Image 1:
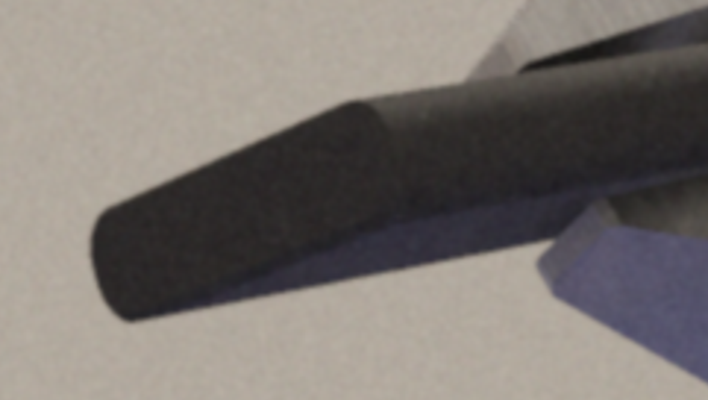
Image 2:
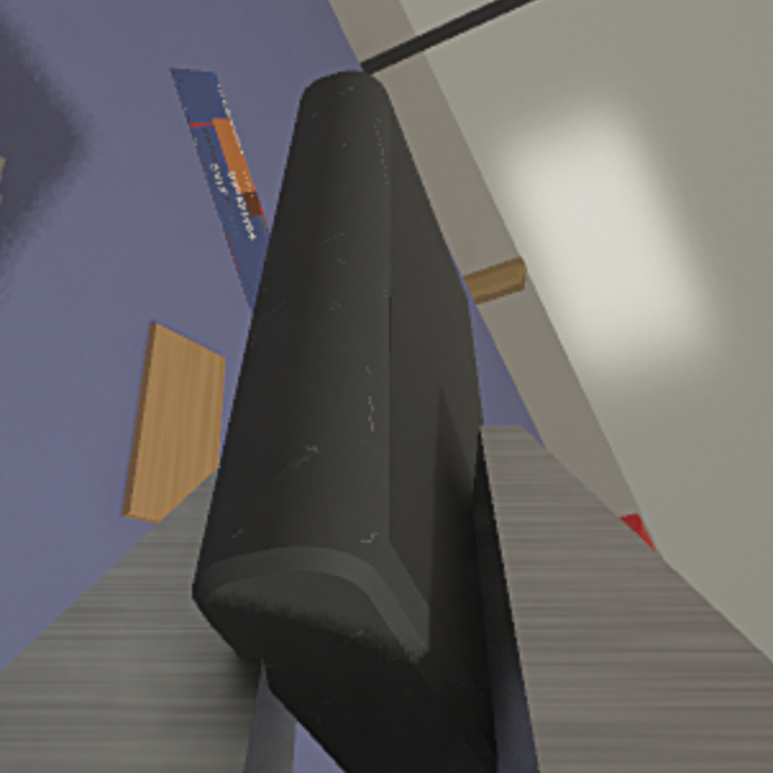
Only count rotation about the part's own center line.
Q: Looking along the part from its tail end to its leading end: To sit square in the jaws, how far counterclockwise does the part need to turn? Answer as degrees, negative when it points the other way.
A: -18.7
